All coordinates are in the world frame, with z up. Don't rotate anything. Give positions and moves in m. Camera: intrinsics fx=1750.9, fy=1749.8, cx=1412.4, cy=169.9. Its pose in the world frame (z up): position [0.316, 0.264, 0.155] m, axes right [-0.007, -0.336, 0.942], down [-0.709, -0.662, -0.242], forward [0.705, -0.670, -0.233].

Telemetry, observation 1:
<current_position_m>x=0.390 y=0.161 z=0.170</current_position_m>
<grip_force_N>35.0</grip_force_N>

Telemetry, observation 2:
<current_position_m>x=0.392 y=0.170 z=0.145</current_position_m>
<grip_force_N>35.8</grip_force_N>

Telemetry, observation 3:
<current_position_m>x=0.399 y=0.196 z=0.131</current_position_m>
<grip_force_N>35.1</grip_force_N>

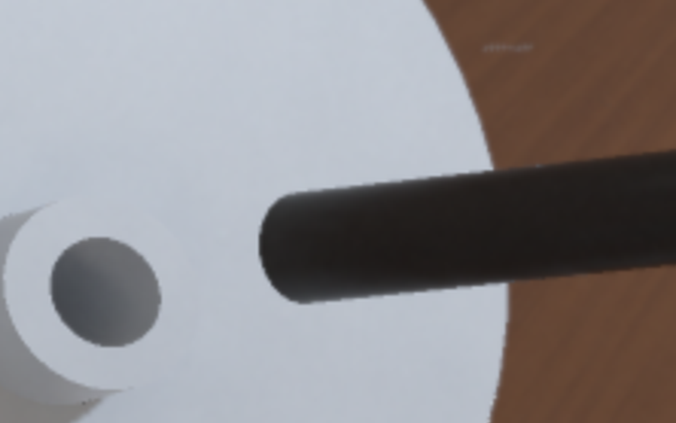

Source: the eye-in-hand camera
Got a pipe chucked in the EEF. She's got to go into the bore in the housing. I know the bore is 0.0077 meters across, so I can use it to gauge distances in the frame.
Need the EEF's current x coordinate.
0.399 m
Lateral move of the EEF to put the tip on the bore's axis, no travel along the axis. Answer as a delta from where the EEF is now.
x=0.000 y=0.001 z=0.000
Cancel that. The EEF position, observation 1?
x=0.390 y=0.161 z=0.170
